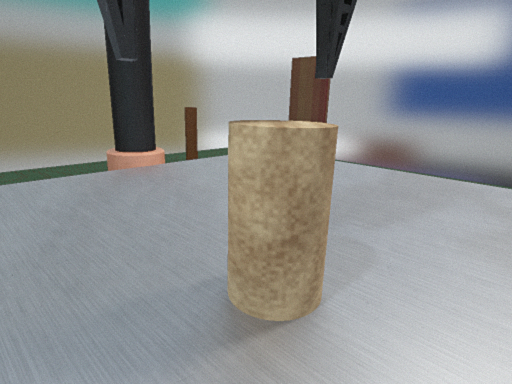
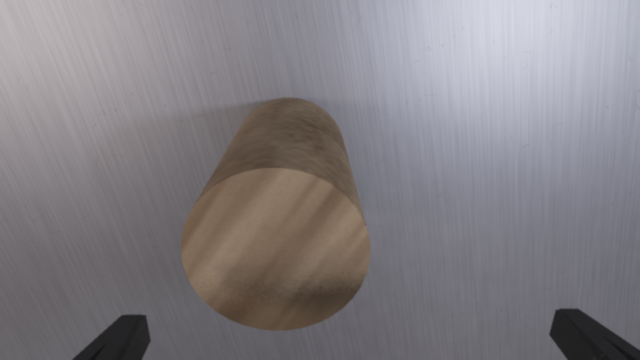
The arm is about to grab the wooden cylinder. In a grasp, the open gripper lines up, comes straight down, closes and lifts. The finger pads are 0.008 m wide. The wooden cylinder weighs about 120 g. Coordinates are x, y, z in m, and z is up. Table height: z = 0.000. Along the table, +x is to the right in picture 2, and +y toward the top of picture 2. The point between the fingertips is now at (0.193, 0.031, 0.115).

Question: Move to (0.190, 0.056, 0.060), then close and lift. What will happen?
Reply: A finger catches its edge, and pushes it aside.

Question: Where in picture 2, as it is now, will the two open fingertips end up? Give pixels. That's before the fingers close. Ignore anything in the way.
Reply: (184, 150) and (467, 149)

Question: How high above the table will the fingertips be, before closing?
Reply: 0.060 m
